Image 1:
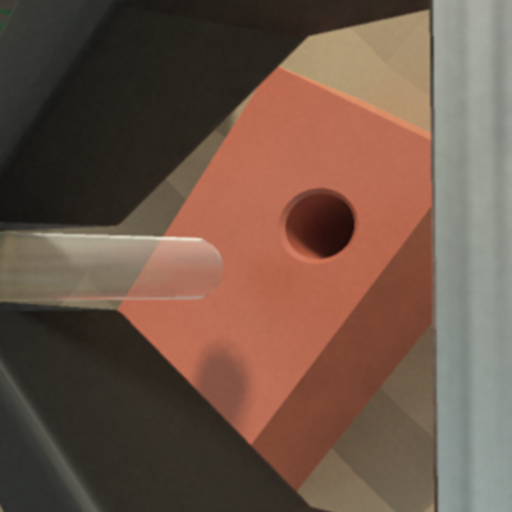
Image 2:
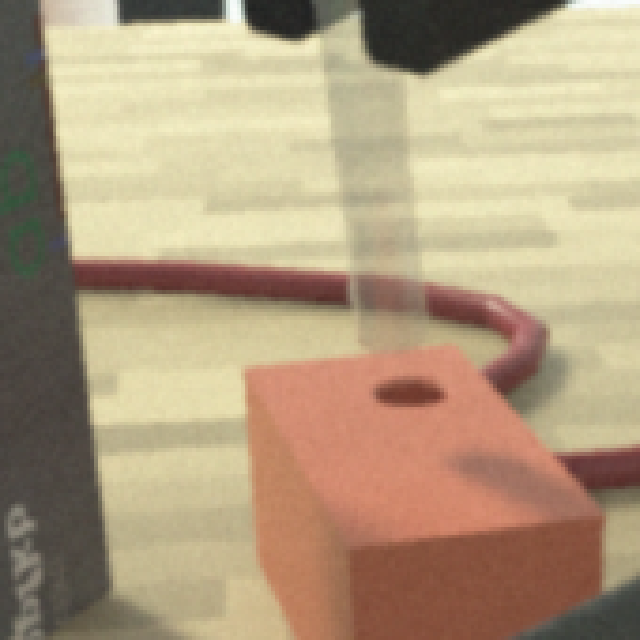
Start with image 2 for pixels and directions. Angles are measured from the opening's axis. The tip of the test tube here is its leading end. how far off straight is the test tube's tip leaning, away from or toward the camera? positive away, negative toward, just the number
+10.3°

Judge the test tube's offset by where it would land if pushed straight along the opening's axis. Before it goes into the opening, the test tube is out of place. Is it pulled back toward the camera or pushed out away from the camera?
Pulled back

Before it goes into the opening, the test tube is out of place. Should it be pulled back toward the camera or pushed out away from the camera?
Pushed out

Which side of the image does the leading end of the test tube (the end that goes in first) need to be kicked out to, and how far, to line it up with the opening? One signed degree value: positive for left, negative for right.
4.2°

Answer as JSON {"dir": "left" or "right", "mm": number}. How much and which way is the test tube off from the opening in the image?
{"dir": "left", "mm": 2.1}

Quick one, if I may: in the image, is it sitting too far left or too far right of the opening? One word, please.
left

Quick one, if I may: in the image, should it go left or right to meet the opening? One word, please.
right
